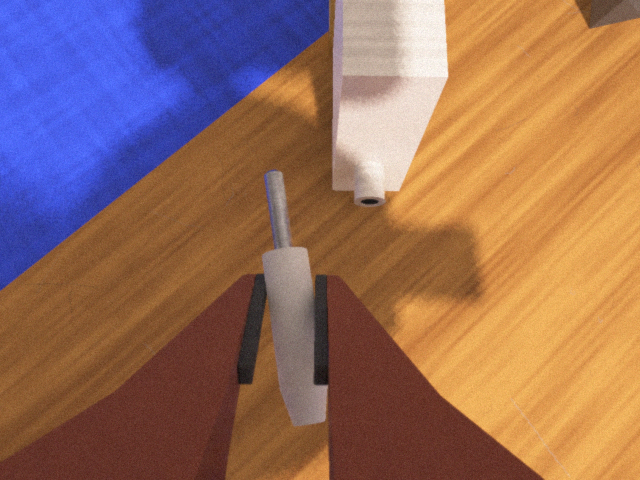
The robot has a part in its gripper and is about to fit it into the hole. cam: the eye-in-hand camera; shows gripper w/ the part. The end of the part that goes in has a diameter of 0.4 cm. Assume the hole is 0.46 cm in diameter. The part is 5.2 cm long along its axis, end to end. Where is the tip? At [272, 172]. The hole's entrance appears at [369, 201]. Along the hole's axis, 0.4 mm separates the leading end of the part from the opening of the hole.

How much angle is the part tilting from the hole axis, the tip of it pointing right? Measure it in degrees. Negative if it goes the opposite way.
-9.6

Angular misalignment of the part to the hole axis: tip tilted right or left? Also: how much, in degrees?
left, 9.6°

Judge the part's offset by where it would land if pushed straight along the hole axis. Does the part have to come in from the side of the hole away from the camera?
No
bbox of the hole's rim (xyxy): [360, 198, 378, 204]
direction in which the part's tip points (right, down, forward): [-0.16, -0.96, 0.25]
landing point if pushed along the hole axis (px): [272, 170]
